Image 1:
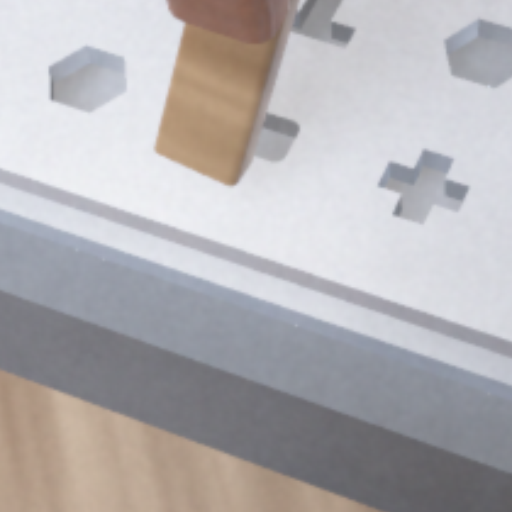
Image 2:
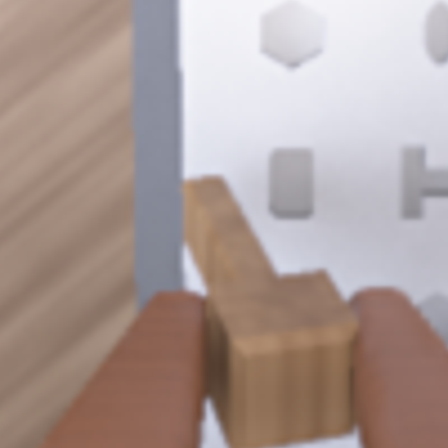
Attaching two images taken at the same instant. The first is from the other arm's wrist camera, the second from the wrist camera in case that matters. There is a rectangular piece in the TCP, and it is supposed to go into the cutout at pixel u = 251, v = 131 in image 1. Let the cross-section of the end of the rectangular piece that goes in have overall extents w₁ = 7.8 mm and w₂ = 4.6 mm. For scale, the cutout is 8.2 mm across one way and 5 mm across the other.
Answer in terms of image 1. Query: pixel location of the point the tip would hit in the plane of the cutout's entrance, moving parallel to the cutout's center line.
[212, 212]
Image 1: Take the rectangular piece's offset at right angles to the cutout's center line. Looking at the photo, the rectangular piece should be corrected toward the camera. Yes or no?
No
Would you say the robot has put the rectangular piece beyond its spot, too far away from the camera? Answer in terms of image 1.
No
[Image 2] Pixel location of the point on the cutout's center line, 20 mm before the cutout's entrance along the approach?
[295, 237]
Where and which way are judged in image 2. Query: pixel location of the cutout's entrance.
[292, 183]
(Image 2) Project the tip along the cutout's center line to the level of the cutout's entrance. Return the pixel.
[207, 187]
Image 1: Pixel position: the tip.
[203, 154]
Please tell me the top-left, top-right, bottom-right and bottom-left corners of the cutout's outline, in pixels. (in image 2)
[269, 147], [314, 146], [314, 218], [269, 218]
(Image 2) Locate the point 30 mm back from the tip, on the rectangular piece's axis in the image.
[283, 365]
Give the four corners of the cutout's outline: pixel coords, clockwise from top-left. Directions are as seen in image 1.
[222, 98], [303, 123], [281, 165], [199, 138]
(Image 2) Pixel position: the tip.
[204, 209]
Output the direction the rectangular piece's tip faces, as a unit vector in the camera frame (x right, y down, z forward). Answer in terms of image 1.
[-0.24, 0.73, 0.64]
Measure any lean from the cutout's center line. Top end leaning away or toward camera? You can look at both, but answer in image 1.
away
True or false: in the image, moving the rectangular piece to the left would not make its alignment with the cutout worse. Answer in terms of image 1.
False
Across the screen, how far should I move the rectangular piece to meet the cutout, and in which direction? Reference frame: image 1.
4.4 mm to the right
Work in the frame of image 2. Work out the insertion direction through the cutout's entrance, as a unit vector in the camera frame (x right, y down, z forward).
[0.00, -0.10, 1.00]
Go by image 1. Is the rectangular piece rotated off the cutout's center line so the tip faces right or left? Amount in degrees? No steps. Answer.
Left, 17°
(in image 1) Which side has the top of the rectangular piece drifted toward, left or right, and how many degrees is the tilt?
Right, 17°
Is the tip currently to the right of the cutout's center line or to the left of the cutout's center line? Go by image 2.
Left
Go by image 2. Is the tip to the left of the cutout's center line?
Yes
